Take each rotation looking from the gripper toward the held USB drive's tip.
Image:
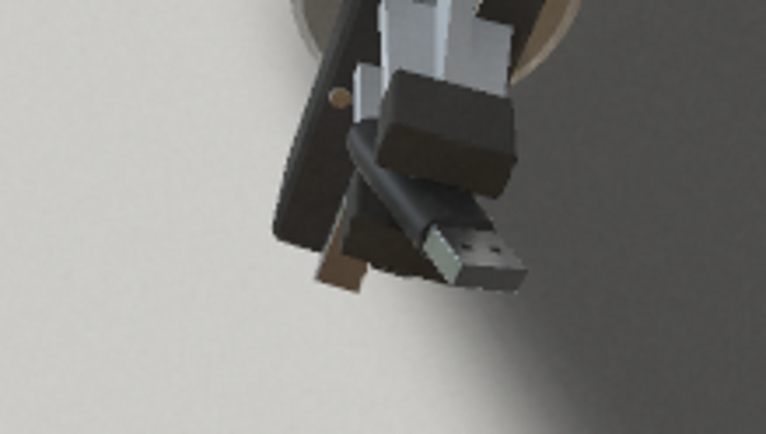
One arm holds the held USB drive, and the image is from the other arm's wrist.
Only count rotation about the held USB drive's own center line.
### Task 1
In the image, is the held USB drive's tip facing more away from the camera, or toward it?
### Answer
toward
